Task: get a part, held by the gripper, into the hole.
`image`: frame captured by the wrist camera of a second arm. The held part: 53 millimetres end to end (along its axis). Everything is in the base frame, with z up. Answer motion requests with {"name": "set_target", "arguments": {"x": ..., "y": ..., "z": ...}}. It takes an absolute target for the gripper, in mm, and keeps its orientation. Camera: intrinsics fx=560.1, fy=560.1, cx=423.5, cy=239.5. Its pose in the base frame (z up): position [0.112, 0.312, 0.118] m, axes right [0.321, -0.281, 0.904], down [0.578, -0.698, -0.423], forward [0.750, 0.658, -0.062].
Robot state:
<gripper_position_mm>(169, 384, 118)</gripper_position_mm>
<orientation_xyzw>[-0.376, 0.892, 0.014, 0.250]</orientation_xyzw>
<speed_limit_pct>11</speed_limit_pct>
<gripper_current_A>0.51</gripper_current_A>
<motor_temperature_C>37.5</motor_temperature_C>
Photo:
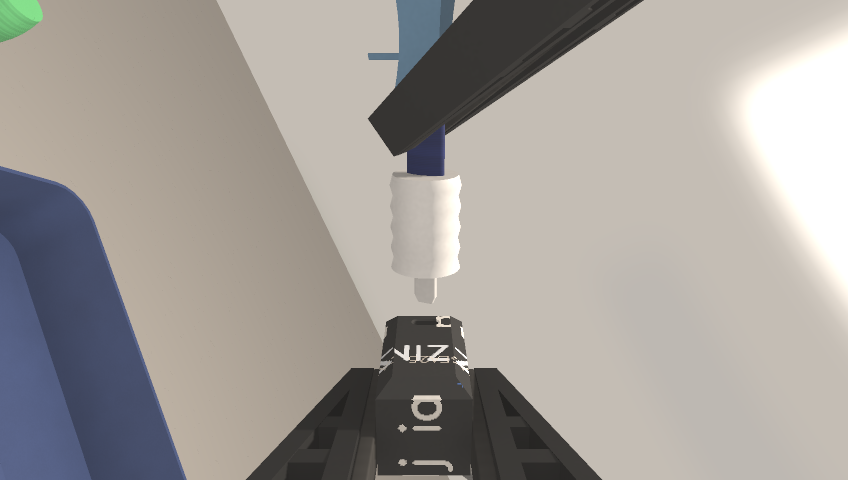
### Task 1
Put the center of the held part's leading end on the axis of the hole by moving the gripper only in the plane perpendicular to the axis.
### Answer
{"name": "set_target", "arguments": {"x": 170, "y": 385, "z": 118}}
